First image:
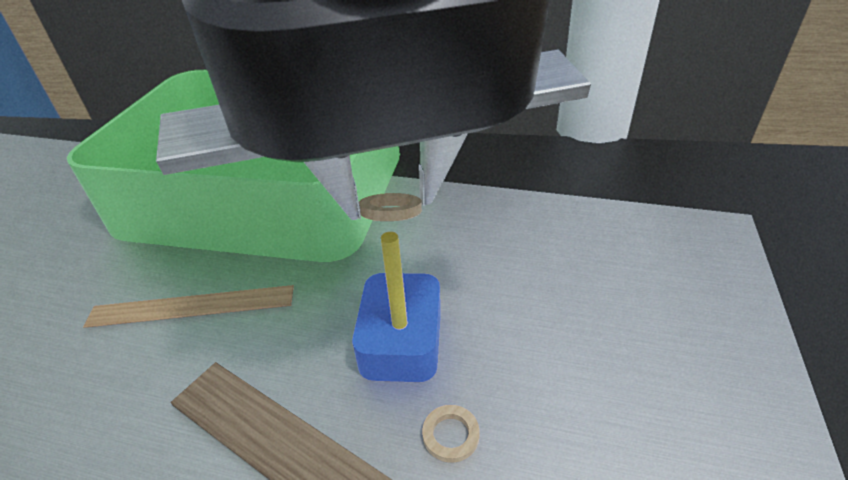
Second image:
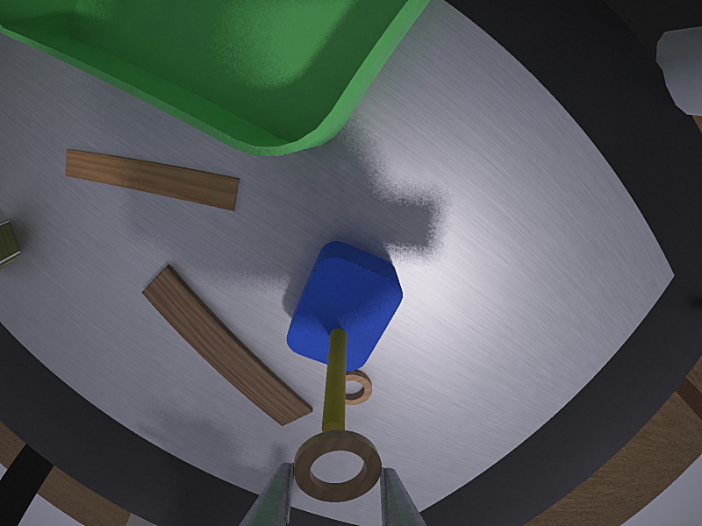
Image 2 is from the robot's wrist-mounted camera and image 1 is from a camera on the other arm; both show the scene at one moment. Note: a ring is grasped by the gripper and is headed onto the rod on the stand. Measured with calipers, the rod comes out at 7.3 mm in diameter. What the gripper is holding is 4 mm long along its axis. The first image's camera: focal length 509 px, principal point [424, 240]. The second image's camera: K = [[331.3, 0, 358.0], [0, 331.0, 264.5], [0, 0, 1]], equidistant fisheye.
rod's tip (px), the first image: [389, 237]
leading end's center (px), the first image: [390, 211]
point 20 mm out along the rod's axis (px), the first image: [384, 197]
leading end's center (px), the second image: [336, 463]
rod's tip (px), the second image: [333, 429]
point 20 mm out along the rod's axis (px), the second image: [330, 482]
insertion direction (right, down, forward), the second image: [-0.02, -0.37, 0.93]
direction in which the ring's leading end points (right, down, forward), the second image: [-0.17, -0.06, 0.98]
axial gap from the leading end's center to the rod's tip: 13.1 mm
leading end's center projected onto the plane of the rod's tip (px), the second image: [337, 430]
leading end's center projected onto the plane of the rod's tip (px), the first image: [393, 236]

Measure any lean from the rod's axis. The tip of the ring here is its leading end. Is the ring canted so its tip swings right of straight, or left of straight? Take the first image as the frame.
Left

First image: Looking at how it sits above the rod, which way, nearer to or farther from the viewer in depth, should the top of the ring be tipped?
Toward the viewer

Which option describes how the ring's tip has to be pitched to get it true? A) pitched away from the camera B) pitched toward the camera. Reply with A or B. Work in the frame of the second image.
B

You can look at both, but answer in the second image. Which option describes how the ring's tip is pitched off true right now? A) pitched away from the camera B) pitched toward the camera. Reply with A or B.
A
